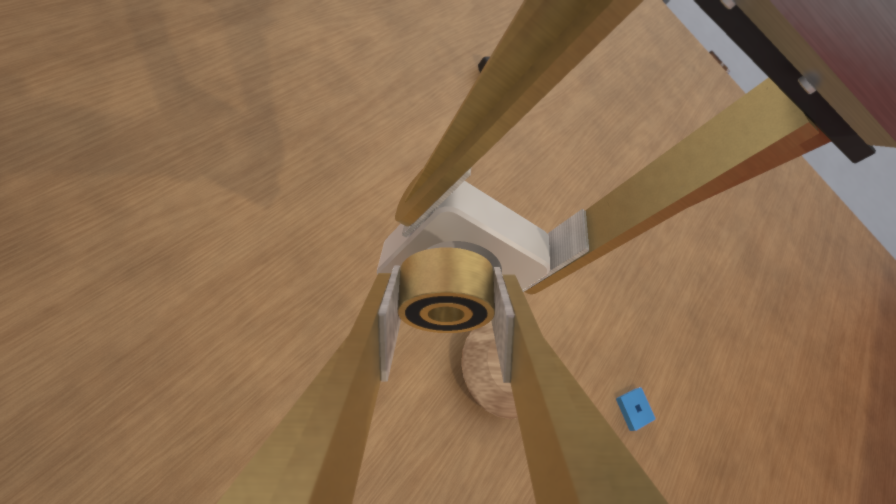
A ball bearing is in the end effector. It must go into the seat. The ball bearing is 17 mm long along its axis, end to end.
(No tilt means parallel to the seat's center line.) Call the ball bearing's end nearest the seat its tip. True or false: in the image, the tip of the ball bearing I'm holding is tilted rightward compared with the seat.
False
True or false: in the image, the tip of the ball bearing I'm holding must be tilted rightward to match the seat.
True
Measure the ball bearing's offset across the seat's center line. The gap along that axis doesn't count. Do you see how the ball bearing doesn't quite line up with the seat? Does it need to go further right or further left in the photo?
It needs to go further right.
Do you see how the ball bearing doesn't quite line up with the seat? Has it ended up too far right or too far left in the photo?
It's ended up too far left.
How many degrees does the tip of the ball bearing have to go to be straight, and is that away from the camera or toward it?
9°, away from the camera
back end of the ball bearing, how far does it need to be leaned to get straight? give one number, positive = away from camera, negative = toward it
-9°
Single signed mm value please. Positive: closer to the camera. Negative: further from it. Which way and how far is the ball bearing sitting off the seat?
16
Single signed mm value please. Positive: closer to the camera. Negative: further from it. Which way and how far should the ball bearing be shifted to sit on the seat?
-16
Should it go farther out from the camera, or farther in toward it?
Farther out from the camera, 16 mm.
